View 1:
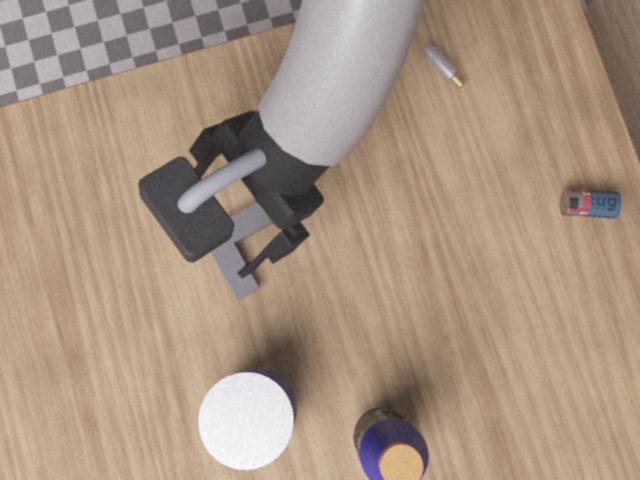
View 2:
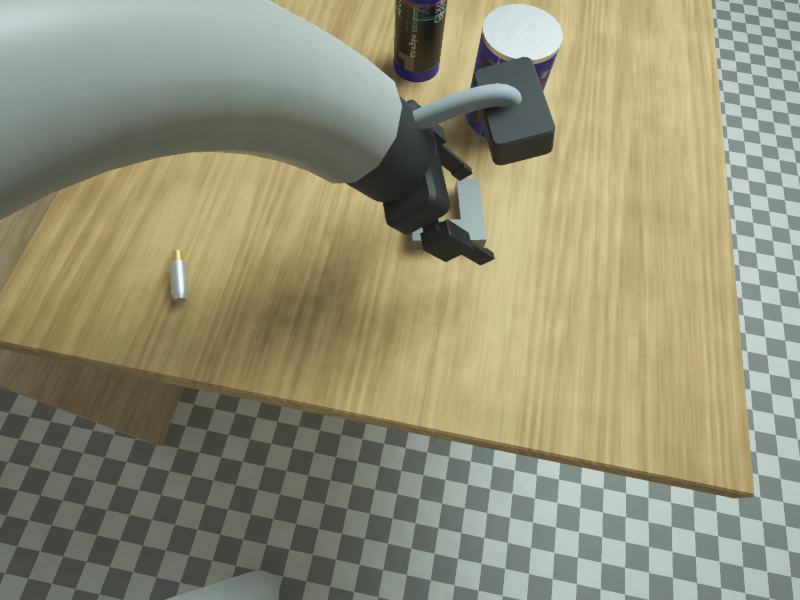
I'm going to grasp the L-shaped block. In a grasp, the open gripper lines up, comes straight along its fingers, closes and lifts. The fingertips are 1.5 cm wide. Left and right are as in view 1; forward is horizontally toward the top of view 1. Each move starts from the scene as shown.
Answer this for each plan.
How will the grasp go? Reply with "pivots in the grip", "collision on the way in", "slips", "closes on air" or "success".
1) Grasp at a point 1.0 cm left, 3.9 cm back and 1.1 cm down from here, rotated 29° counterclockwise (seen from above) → closes on air
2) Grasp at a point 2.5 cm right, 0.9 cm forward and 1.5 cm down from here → closes on air
